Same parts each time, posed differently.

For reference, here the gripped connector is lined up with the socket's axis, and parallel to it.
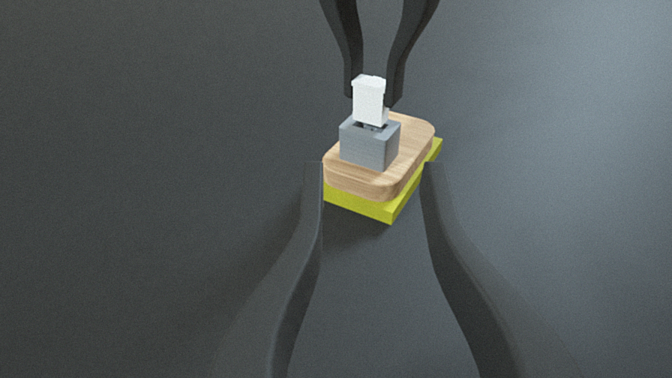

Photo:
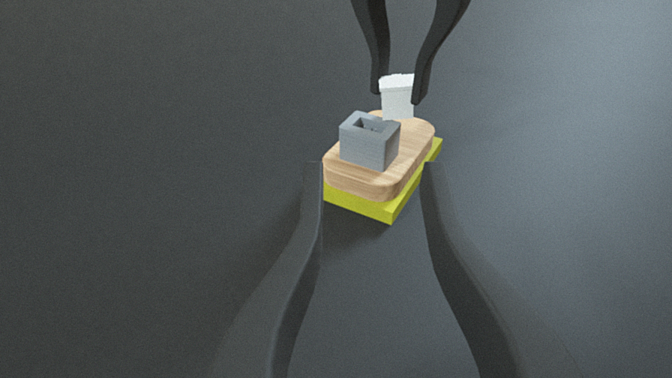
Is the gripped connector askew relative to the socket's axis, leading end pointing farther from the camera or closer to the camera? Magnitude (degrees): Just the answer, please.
11 deg farther

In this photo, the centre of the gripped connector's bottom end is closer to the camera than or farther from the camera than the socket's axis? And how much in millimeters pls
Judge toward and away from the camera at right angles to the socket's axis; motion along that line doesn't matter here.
9.1 mm farther

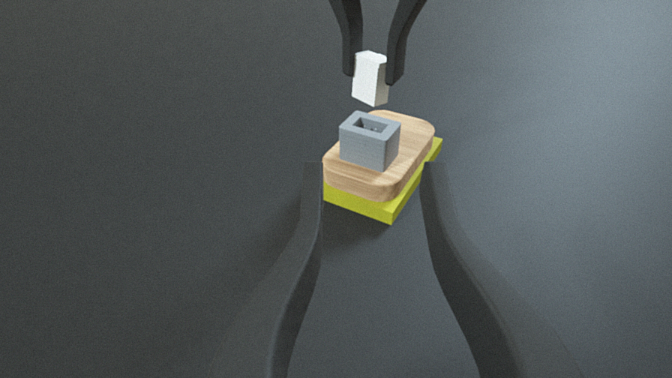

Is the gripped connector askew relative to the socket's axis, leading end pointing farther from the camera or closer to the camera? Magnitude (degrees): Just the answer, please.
6 deg closer

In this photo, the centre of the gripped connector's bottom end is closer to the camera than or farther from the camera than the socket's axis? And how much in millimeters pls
1.8 mm closer

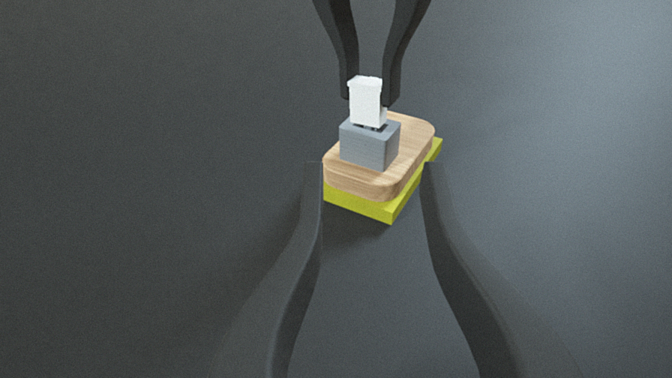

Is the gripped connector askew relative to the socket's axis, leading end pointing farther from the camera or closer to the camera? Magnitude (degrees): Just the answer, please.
4 deg closer

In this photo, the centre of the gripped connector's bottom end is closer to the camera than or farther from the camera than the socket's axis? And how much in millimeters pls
5.0 mm closer

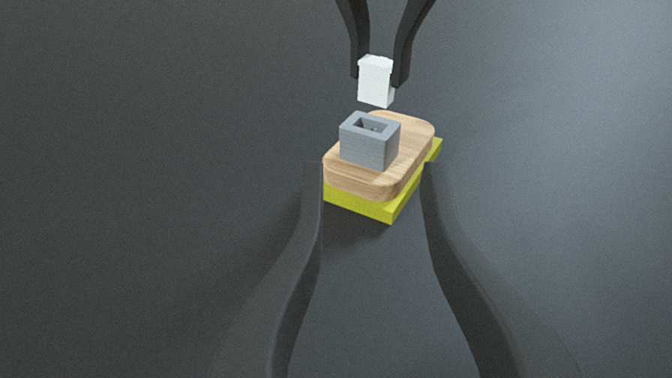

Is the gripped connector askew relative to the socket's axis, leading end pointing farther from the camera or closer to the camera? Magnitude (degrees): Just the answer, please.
1 deg farther

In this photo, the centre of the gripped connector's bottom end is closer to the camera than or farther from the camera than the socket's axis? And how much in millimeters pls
4.7 mm farther
